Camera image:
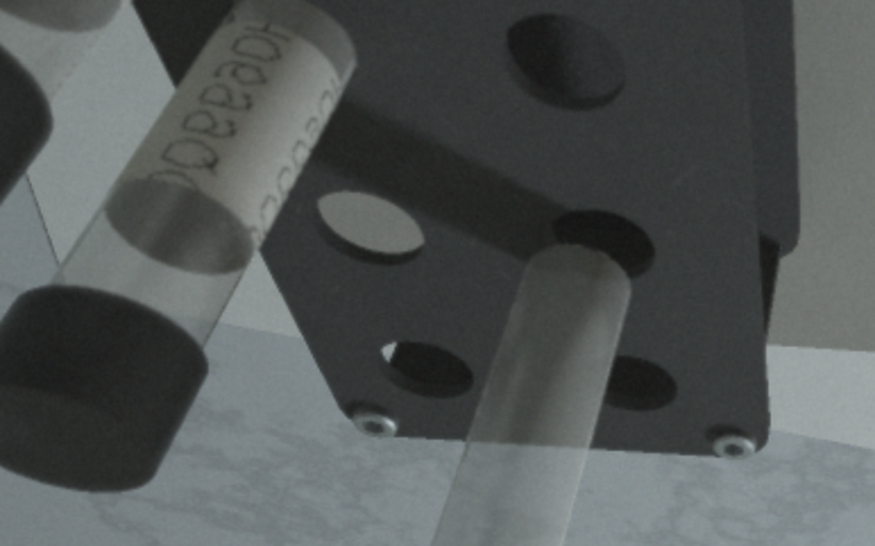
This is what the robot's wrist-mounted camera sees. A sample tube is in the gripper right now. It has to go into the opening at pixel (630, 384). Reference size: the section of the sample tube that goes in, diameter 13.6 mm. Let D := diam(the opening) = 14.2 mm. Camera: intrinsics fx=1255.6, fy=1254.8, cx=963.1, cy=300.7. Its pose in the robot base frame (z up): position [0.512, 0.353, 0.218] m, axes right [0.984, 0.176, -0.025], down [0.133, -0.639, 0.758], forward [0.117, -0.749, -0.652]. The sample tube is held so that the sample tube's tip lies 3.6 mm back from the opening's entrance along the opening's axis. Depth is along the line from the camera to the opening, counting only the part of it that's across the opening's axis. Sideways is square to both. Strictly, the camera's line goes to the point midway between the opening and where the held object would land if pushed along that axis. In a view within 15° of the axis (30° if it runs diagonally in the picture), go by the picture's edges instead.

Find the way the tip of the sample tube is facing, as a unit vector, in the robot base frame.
[0.00, 0.00, -1.00]
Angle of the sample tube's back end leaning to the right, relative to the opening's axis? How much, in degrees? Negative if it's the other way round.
0
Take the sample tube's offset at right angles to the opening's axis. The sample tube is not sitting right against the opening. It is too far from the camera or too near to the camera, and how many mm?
Too near to the camera, by 26.9 mm.
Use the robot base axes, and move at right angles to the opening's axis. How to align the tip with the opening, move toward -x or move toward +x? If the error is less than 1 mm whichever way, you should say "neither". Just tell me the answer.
+x
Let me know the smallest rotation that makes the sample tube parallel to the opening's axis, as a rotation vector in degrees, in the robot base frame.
[0, 0, 0]
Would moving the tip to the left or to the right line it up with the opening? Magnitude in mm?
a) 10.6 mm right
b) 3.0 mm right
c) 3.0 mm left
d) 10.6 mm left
a
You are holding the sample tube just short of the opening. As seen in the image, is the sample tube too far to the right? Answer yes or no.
No
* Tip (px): (580, 275)
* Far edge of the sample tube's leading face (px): (574, 303)
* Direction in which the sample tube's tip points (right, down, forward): [0.03, -0.76, 0.66]
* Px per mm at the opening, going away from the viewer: 3.8
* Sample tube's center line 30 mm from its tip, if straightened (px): (523, 464)
